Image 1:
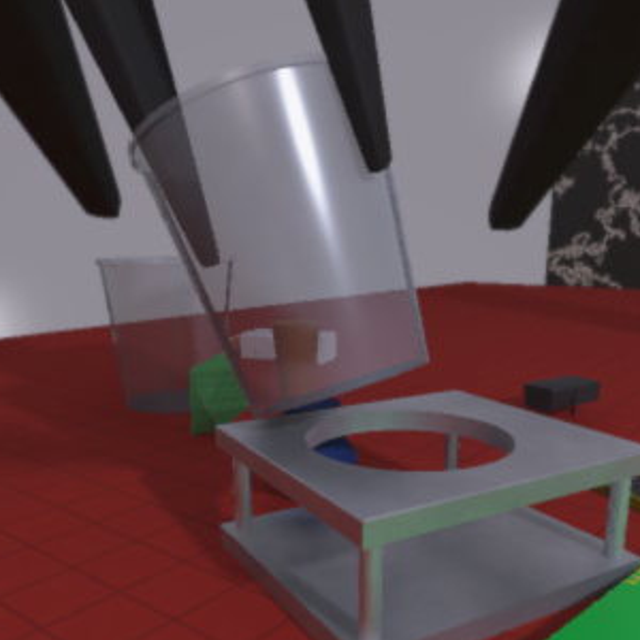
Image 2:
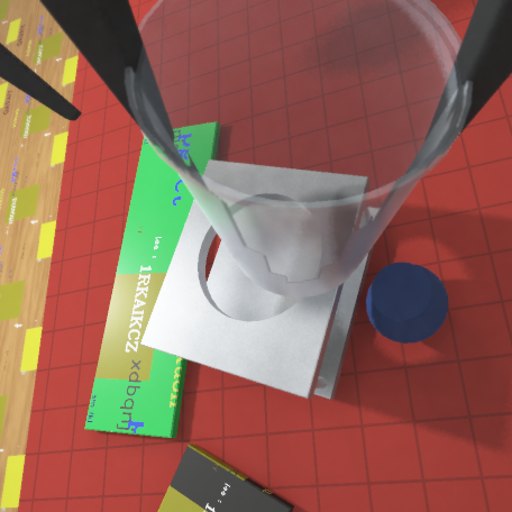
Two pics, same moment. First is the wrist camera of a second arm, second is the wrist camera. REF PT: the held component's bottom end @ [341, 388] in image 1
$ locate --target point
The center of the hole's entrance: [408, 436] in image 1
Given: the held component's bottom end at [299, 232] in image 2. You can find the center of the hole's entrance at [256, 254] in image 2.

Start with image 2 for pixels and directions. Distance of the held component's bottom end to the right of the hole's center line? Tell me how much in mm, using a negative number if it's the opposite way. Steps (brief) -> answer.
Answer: Leading end at [299, 232], hole at [256, 254]
Gap along the axis ≈ 10.6 mm
Pushed straight in, it lands at [307, 242]
Its miss has a component of 50.8 px to the right
Scale that way ≈ 2.25 px/mm
Offset = 50.8 / 2.25 = 22.6 mm
Answer: 22.6
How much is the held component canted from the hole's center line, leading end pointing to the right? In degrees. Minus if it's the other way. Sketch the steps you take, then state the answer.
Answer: Leading end at [299, 232]
50 mm back along its center line: [300, 148]
If it were straight, that would be at [238, 165]
The difference has a component of 57.7 px to the right
At about 3.39 px/mm, that's 57.7 / 3.39 = 17.0 mm
Its tail end leans asin(17.0 / 50) = 20° that way, so its leading end points to the left
Answer: -20
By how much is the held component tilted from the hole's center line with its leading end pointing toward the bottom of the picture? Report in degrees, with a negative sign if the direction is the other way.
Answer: 5
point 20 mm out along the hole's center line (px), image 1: [410, 365]
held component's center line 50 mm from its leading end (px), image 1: [287, 221]
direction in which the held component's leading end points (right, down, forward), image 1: [0.31, 0.95, 0.08]
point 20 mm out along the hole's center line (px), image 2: [234, 237]
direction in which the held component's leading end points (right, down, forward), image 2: [-0.05, 0.39, 0.92]
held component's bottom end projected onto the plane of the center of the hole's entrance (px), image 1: [341, 423]
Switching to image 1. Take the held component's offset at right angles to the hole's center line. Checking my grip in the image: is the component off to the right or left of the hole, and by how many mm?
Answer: Left, 19.3 mm
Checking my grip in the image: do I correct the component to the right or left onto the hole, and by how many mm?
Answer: Right, 19.3 mm
